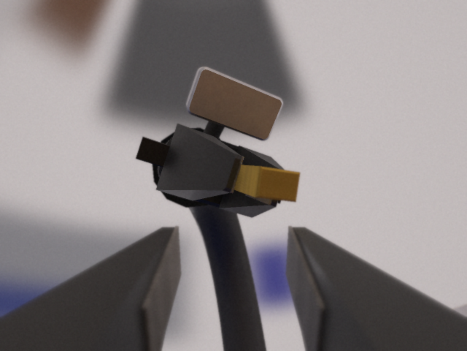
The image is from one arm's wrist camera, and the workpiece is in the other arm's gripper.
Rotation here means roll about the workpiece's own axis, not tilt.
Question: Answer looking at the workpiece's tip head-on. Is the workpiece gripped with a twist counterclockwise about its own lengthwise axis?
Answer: yes
